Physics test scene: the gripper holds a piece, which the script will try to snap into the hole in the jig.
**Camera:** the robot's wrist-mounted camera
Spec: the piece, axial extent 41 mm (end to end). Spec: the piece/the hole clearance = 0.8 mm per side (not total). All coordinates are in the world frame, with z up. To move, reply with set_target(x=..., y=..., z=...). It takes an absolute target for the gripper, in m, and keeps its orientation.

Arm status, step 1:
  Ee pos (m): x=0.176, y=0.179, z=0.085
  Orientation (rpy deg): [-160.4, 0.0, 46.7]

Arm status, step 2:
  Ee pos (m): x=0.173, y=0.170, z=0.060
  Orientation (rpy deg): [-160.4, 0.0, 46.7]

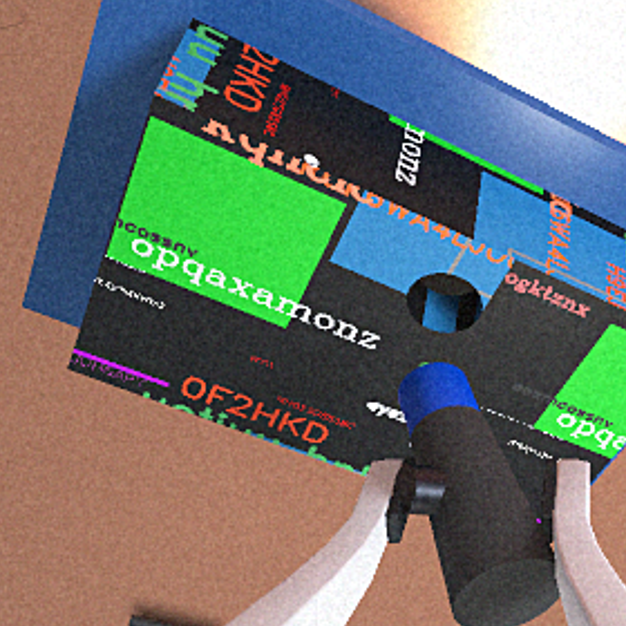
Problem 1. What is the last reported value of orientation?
[-160.4, 0.0, 46.7]
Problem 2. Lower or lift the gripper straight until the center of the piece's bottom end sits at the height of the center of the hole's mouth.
set_target(x=0.173, y=0.170, z=0.040)
